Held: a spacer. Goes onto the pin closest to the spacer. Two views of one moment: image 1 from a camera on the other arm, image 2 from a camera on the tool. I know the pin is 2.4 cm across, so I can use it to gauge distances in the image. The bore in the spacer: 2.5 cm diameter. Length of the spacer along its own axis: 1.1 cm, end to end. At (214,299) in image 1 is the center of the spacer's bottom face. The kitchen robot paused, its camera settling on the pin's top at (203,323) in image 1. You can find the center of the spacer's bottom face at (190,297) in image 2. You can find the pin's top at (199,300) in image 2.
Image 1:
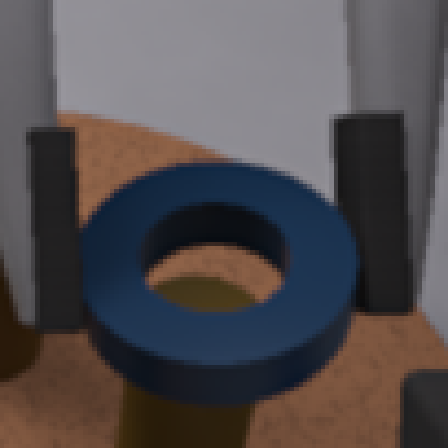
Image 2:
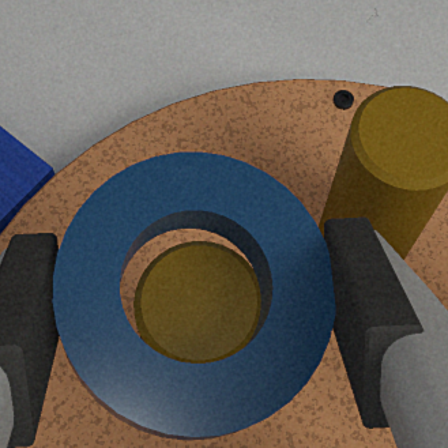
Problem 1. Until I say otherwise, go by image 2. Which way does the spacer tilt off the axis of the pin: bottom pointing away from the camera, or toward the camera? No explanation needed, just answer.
away
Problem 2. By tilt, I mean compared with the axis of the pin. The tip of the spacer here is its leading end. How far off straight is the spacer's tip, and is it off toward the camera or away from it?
5°, away from the camera
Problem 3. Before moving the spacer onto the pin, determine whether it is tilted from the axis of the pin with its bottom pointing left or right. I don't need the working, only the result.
left
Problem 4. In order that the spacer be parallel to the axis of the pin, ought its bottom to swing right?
yes
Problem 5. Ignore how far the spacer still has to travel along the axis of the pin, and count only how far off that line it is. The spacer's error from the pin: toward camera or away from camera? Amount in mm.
Toward camera, 1 mm.
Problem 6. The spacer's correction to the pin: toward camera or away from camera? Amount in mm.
Away from camera, 1 mm.
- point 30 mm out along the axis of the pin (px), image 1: (225,209)
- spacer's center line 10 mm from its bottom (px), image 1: (214,259)
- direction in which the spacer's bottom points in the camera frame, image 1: [0.12, 0.72, 0.68]
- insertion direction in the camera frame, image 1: [0.00, 0.67, 0.74]
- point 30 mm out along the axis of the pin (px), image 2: (196,243)
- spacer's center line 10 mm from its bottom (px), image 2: (196,285)
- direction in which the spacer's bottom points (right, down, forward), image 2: [-0.11, 0.42, 0.90]
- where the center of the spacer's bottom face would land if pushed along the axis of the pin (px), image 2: (191,306)
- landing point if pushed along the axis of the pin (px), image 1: (210,318)
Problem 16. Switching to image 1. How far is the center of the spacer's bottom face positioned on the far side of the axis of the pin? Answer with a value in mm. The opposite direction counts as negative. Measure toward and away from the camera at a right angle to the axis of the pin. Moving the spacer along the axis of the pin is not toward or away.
1
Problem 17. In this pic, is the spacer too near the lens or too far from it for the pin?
Too far
